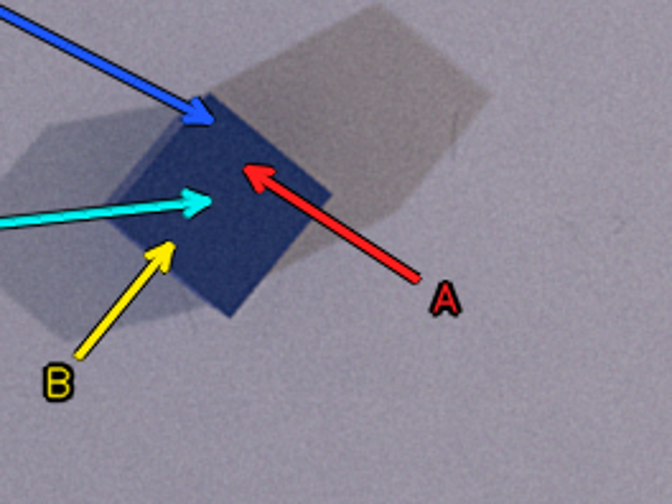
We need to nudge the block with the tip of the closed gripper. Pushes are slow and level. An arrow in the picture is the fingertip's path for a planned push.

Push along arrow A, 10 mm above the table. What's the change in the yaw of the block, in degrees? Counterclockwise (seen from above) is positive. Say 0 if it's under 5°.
41
